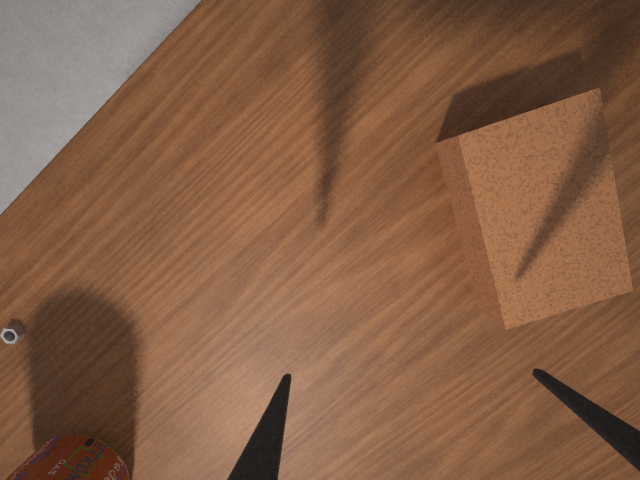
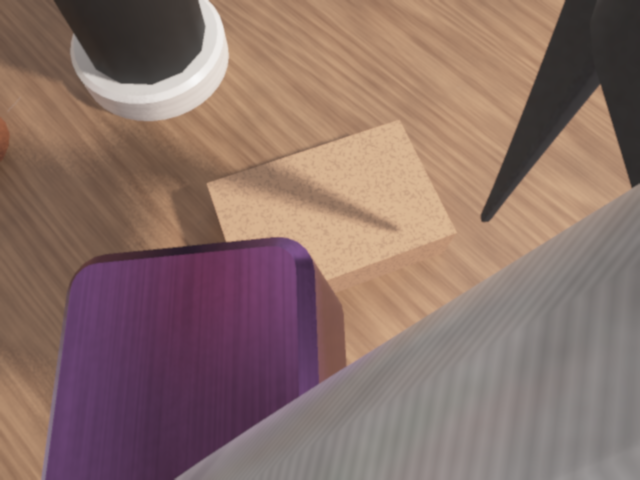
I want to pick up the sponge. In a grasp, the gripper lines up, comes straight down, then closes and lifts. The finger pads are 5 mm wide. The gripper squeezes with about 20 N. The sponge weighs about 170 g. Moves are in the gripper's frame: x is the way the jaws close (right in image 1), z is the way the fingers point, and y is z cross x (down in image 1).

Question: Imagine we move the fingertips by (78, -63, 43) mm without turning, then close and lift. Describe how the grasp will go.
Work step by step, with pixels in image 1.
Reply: Open fingertips: (442, 214) and (637, 210)
Their height above the table: 22 mm
Way in: clear.
The fingers overlap it by 7 mm from their tips.
Width at the pads: 71 mm
Once gripped, the pads press on it about 15° from head-on.
Weight: about 170 g
Center of mass: (530, 213), 2 mm horizontally from the middle of where it's gripped
The pads can hold that.
Answer: It's held firmly, and lifts cleanly.

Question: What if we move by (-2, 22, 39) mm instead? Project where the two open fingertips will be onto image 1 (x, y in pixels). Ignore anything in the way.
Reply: (294, 370) and (478, 366)

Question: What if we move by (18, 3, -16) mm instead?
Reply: (335, 410) and (608, 404)

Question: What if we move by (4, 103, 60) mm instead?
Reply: (309, 463) and (462, 460)

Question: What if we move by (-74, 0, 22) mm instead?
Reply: (143, 353) and (351, 349)
